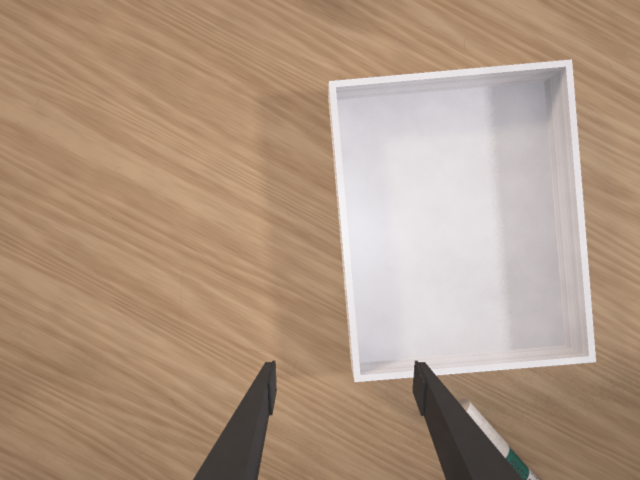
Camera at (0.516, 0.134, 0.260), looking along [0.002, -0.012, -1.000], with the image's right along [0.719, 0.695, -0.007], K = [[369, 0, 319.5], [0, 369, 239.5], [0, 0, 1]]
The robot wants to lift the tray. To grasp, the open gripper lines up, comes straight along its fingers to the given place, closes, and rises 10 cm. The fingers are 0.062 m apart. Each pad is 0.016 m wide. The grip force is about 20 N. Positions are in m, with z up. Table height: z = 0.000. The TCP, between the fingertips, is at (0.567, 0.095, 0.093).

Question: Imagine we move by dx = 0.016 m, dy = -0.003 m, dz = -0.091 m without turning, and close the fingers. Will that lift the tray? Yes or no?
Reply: No

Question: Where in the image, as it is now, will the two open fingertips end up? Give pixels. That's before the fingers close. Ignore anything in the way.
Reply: (306, 345) and (395, 345)

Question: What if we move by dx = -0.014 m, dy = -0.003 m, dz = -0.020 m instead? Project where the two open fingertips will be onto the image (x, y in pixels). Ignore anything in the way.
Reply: (257, 345) and (379, 345)

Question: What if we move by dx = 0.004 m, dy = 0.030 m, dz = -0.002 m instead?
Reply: (328, 333) and (463, 333)
